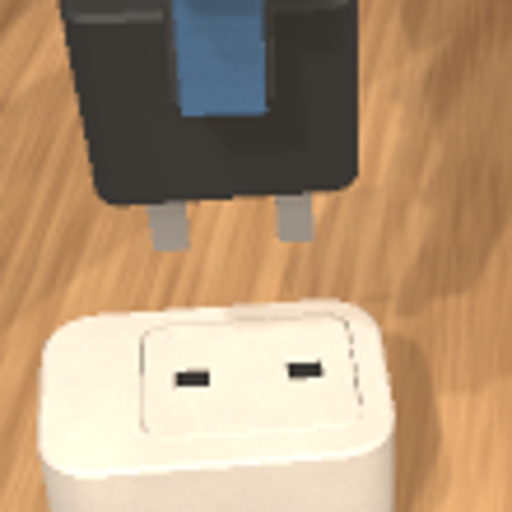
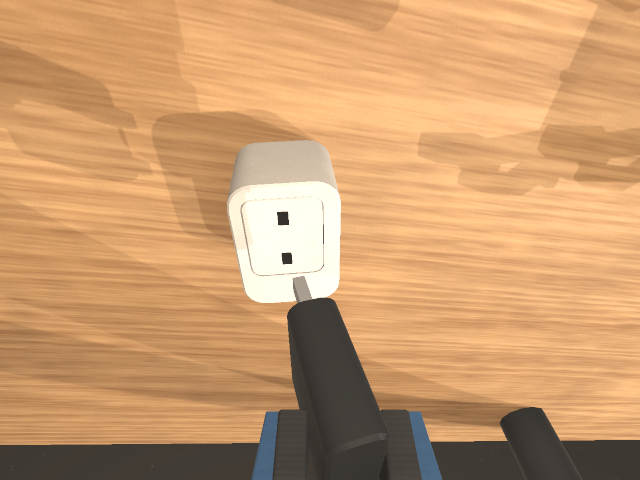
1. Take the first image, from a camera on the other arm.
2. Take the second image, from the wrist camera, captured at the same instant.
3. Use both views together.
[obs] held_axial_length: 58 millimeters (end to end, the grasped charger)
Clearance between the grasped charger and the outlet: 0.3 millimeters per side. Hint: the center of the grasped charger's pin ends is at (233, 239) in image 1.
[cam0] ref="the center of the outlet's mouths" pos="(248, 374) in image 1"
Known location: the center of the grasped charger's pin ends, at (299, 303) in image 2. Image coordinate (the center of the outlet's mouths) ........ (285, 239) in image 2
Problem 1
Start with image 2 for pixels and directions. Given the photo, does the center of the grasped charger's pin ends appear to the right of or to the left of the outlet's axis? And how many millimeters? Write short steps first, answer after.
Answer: Tip at (299, 303), outlet at (285, 239)
Gap along the axis ≈ 36.2 mm
Pushed straight in, it lands at (295, 240)
Its miss has a component of 10.2 px to the right
Scale that way ≈ 2.32 px/mm
Offset = 10.2 / 2.32 = 4.4 mm
Answer: Right, 4.4 mm
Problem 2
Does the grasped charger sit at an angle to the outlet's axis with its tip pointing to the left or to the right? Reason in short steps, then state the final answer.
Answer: Tip at (299, 303)
50 mm back along its center line: (344, 448)
If it were straight, that would be at (309, 453)
The difference has a component of 36.2 px to the right
At about 3.92 px/mm, that's 36.2 / 3.92 = 9.2 mm
Its rear end leans asin(9.2 / 50) = 11° that way, so its tip points to the left
Answer: Left
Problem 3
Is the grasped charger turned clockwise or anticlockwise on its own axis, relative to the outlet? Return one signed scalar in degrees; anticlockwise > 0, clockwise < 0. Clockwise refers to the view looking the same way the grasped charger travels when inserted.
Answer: -1
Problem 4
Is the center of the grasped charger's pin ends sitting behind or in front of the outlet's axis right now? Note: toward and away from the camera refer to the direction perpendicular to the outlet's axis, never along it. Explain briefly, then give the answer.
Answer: Image 2: tip at (299, 303), outlet at (285, 239)
Image 1: tip at (233, 239), outlet at (248, 374)
Let g be the gap along the axis, d the offset away from image 2's camera, and s the offset to the right in image 2
s ≈ 4.4 mm
In image 2 it looks 23.1 mm out along the axis: 0.62 g + 0.78 d - 0.02 s = 23.1
In image 1 it looks -1.1 mm across the axis (right is positive): -1.0 d - 0.02 s = -1.1
Solving: g = 36.1 mm, d = 1.0 mm
Answer: Behind
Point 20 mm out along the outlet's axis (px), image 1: (243, 294)
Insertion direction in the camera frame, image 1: [0.00, 0.73, 0.69]
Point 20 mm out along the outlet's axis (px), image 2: (286, 271)
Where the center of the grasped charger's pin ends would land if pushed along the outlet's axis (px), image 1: (244, 389)
